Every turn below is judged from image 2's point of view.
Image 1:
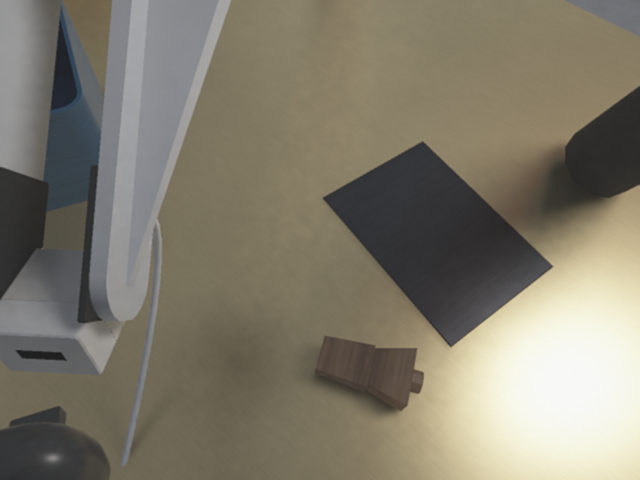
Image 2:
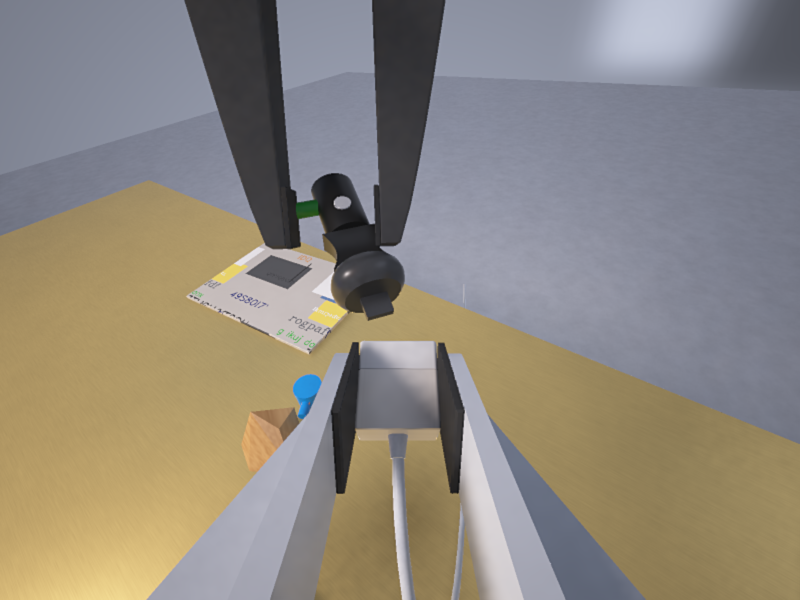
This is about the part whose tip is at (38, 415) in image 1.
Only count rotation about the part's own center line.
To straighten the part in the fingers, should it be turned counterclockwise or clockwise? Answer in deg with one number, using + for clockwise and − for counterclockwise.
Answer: -5.5
